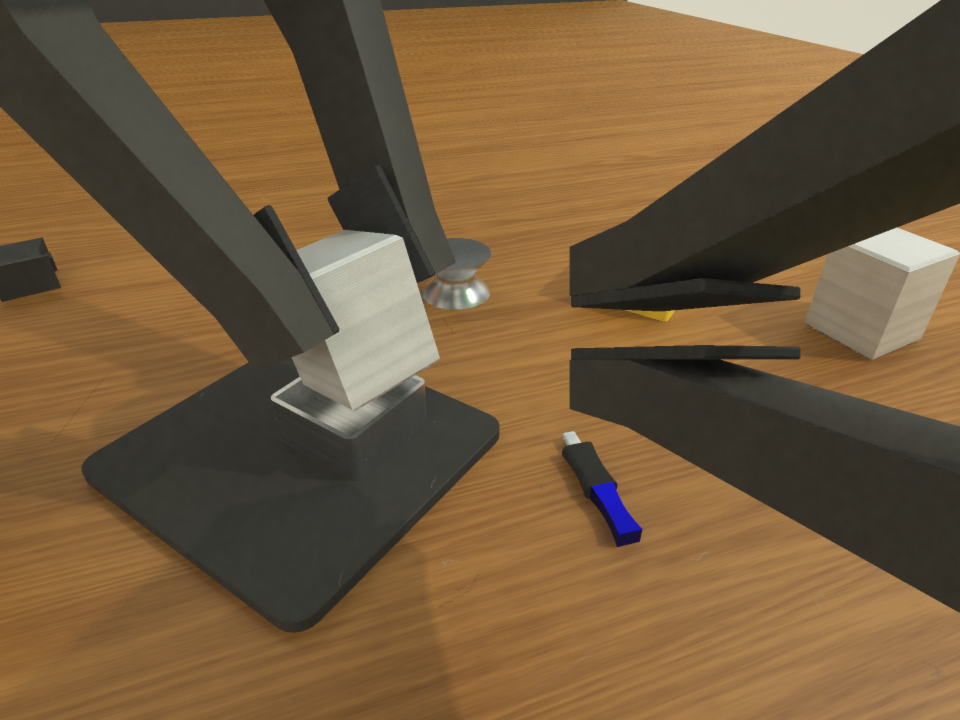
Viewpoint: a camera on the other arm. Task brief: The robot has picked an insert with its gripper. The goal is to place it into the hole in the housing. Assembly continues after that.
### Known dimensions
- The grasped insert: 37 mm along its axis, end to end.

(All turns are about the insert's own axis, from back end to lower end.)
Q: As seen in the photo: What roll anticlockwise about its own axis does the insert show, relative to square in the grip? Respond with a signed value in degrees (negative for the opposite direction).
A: -14
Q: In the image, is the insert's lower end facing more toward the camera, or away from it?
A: away
